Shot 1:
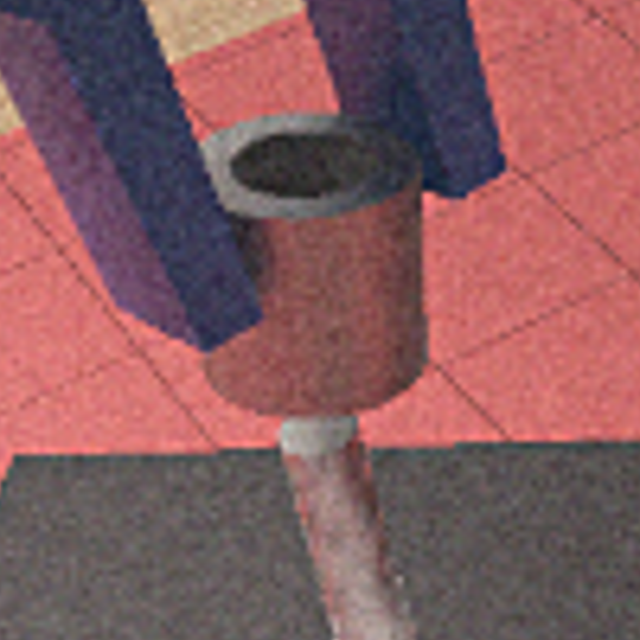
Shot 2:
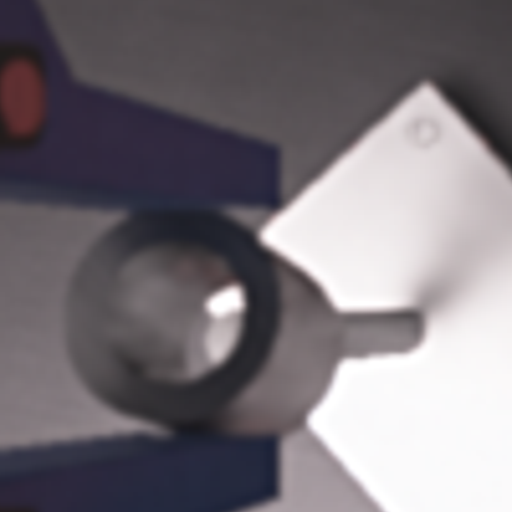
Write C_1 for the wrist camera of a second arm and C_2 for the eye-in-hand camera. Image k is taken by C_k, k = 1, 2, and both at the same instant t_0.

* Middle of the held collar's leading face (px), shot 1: (316, 361)
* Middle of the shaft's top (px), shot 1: (317, 429)
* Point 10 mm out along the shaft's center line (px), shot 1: (293, 341)
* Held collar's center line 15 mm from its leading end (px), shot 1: (306, 204)
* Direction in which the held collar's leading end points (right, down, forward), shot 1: [-0.02, 0.85, 0.52]
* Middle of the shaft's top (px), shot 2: (242, 341)
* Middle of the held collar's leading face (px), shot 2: (248, 349)
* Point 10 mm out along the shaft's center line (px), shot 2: (205, 343)
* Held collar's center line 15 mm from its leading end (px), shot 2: (188, 320)
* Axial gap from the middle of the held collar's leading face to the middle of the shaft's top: 10.4 mm
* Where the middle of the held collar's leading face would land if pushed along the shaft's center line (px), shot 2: (283, 346)
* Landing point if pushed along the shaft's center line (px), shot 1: (341, 453)
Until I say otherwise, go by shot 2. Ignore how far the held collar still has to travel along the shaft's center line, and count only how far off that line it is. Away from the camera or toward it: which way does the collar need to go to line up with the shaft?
away
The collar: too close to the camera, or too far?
Too close
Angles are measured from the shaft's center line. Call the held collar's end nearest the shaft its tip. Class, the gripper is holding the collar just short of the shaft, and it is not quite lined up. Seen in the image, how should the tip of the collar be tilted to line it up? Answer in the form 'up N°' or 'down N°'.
up 11°
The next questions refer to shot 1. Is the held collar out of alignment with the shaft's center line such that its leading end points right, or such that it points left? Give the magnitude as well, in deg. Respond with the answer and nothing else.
Left, 10°
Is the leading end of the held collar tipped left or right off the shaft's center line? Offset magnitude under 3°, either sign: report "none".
Left
